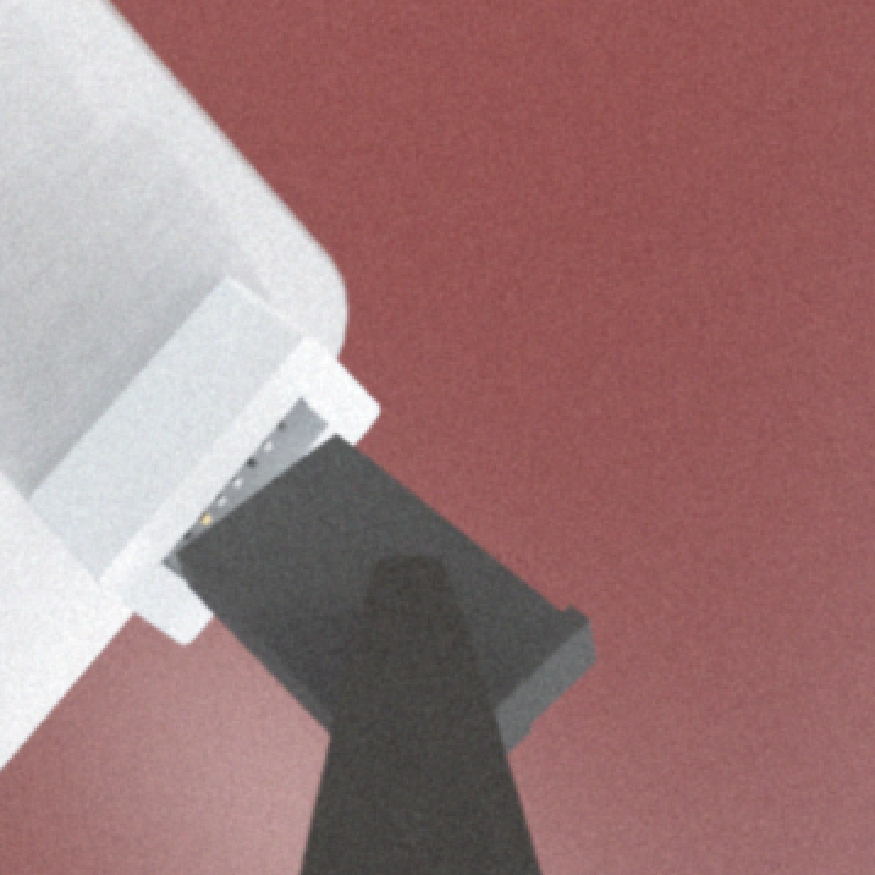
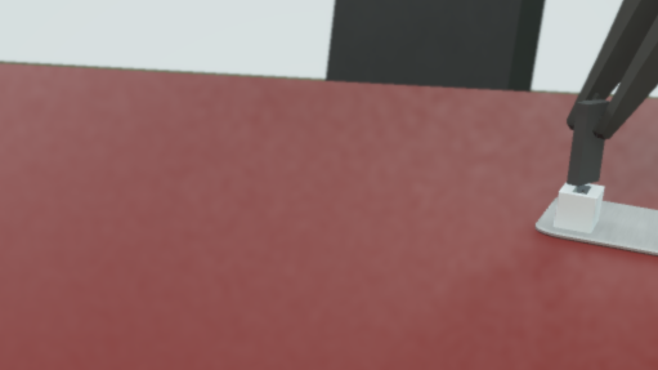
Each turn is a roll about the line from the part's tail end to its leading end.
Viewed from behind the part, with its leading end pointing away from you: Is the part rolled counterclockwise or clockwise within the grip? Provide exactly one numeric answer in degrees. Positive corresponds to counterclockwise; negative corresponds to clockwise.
11
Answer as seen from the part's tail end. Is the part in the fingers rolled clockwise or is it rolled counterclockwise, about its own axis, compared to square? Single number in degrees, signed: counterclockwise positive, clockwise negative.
11
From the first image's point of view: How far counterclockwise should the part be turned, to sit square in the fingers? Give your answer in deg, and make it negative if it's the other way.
-11
